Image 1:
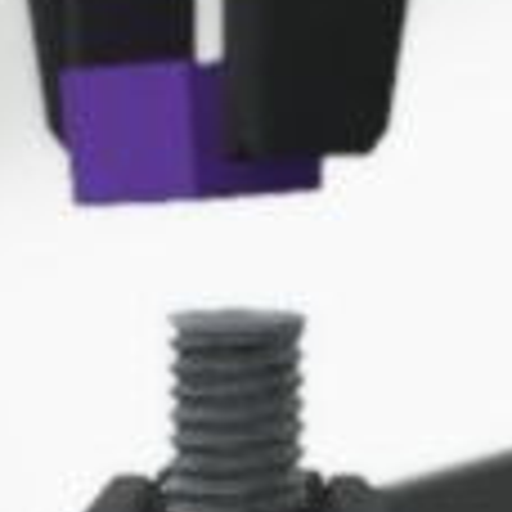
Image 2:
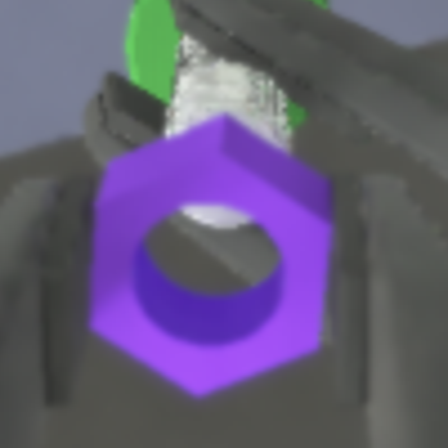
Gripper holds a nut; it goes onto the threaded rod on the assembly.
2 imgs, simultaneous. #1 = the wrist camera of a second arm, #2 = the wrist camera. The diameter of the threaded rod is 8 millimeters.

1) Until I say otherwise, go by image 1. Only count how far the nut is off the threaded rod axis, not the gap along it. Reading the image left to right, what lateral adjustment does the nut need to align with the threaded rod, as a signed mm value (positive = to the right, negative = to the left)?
+1.8 mm

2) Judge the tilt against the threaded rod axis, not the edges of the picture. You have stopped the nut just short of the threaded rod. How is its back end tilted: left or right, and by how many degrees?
Left, 3.6°

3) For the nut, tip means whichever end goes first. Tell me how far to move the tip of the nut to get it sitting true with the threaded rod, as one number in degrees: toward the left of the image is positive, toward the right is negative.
3.6°

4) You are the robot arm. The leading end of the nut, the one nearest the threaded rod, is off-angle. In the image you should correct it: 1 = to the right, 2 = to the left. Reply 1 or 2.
2
